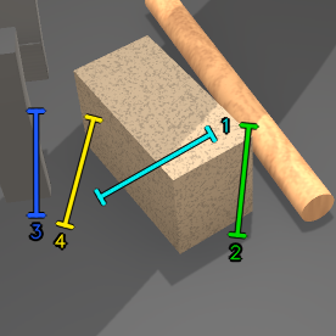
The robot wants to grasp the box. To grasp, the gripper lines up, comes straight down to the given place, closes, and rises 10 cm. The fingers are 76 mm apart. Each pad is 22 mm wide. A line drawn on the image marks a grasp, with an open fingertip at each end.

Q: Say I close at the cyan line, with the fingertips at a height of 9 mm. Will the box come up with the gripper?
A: Yes.
